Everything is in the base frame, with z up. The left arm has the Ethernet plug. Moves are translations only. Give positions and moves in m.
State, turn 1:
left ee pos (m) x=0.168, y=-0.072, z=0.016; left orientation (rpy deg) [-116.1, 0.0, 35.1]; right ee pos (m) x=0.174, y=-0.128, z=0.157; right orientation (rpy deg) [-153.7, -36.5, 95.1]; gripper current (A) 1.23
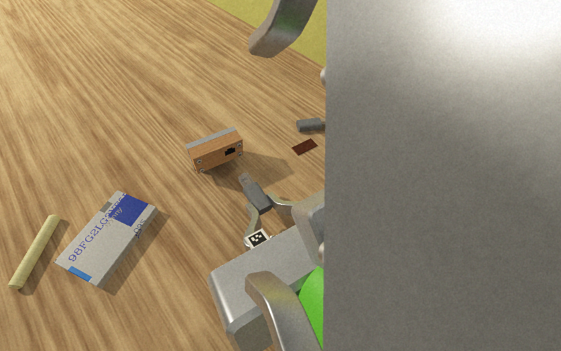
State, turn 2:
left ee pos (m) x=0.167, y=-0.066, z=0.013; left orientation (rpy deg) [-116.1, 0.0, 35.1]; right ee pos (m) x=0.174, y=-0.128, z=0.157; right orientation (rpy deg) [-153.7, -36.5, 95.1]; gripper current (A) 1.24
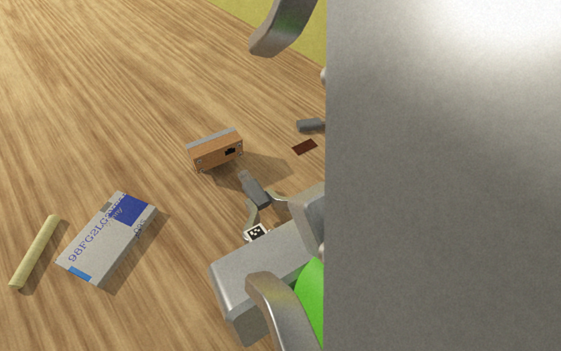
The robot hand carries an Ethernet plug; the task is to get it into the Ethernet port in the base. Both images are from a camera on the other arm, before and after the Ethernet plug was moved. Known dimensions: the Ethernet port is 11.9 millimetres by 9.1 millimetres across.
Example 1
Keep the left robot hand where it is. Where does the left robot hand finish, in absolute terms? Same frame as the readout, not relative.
x=0.167, y=-0.066, z=0.013
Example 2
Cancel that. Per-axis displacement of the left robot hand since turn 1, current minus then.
x=-0.001, y=0.006, z=-0.003
